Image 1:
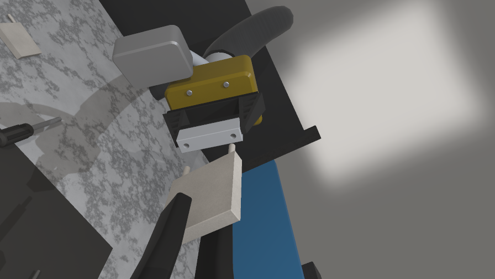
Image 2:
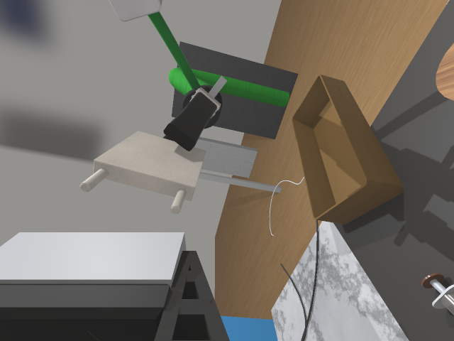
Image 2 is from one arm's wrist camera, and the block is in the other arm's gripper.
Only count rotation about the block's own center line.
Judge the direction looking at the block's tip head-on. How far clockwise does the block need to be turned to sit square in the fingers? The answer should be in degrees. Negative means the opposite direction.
23
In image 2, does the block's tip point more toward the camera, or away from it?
Toward
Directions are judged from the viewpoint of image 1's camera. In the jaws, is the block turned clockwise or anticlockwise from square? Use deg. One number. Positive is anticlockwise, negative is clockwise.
-23
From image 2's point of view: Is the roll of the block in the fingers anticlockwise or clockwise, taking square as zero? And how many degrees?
23° anticlockwise
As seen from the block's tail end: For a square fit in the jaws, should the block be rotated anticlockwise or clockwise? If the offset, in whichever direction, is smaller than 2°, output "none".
Anticlockwise
